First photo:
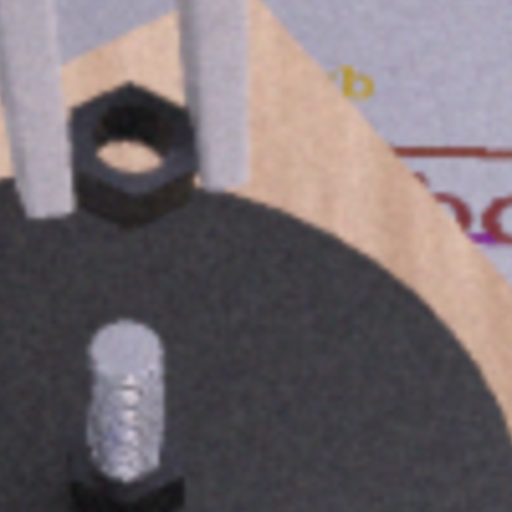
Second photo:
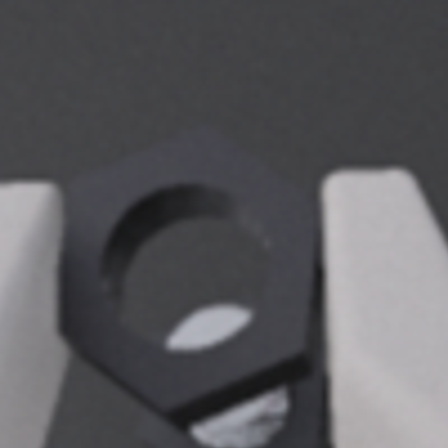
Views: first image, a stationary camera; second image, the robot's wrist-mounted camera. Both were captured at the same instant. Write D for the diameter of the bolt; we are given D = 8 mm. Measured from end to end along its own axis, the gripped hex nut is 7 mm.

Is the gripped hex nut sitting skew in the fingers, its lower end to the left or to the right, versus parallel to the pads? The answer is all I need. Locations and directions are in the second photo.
right

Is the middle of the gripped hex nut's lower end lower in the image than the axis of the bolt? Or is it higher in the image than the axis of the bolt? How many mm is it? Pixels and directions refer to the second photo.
0.1 mm higher

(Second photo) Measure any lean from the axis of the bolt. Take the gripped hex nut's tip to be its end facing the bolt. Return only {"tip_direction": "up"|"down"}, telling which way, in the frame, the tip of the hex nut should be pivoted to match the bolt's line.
{"tip_direction": "up"}

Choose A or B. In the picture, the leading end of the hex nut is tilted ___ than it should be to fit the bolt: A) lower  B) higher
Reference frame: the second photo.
A
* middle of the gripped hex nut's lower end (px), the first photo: [126, 175]
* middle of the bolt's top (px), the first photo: [126, 348]
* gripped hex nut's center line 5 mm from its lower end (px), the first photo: [131, 148]
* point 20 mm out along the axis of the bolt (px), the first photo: [126, 234]
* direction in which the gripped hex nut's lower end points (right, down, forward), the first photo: [-0.08, 0.54, 0.84]
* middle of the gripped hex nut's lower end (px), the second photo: [202, 295]
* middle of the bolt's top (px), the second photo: [224, 364]
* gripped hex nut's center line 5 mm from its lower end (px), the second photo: [190, 273]
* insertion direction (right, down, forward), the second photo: [-0.05, 0.23, 0.97]
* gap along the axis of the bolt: 29.9 mm
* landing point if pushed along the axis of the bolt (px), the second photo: [224, 363]
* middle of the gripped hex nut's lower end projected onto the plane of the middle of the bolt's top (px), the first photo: [126, 349]

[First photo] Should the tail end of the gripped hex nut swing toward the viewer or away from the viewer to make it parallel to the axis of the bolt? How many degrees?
4 degrees away

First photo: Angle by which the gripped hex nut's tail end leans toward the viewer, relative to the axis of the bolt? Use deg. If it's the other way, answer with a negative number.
+4

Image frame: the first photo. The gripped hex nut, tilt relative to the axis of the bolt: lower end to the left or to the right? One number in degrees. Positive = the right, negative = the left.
-5
